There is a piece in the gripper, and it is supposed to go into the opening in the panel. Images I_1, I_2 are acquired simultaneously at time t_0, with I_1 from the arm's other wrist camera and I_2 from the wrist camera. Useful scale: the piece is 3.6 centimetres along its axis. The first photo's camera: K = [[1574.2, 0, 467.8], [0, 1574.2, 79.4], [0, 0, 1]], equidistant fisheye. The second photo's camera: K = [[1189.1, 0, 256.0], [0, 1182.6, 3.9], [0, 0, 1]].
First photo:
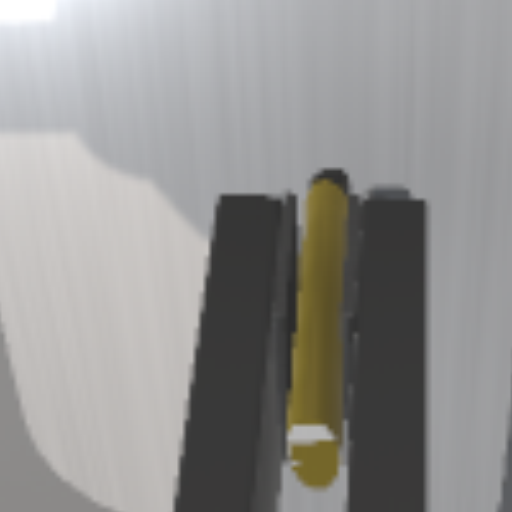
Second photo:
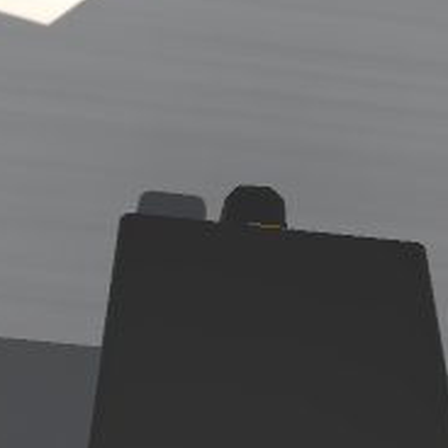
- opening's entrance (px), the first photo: (388, 209)
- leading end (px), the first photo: (332, 181)
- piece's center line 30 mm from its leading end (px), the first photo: (316, 401)
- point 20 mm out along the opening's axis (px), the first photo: (353, 343)
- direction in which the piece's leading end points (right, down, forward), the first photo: [-0.01, -0.63, 0.78]
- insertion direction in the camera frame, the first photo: [0.14, -0.62, 0.77]
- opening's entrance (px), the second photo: (170, 217)
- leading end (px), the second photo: (253, 196)
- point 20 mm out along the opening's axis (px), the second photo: (160, 366)
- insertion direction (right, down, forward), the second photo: [-0.03, -0.40, 0.92]
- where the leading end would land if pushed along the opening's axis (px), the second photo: (252, 174)
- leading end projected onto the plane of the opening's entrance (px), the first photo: (339, 158)

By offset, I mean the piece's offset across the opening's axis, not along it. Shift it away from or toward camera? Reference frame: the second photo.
Away

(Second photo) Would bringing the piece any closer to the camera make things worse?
Yes

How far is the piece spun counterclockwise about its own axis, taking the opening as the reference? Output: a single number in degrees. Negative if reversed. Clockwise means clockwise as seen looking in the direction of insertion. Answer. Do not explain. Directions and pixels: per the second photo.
+4

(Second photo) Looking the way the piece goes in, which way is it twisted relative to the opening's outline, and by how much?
Counterclockwise, 4°

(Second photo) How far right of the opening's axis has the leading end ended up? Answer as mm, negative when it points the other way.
+7.3

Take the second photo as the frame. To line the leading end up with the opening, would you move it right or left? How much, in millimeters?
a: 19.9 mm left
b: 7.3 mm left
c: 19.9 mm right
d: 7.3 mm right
b

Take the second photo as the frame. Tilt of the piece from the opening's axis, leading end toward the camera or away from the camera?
toward

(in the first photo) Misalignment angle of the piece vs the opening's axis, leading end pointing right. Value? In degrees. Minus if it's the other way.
-9
